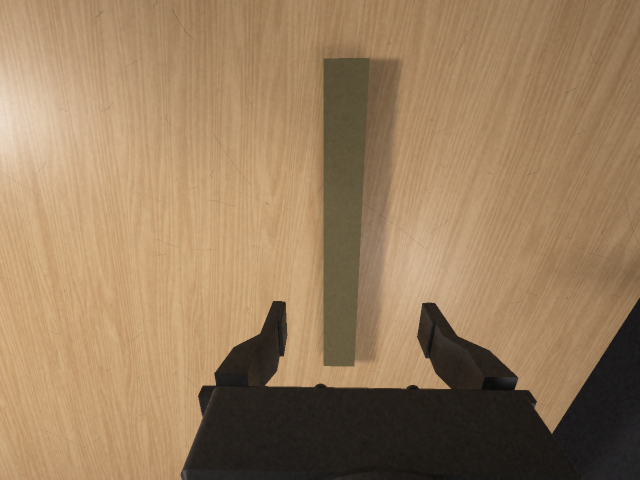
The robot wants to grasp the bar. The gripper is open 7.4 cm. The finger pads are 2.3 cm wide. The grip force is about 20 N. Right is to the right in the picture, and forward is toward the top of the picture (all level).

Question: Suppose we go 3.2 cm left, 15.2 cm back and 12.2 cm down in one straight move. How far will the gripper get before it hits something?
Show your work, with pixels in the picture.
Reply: Path of the gripper's tip: [352, 319] to [309, 363]
Height above the table: 11.5 cm to -0.7 cm
After 16.6 cm, a finger hits the bar at [349, 366].
Answer: About 16.6 cm
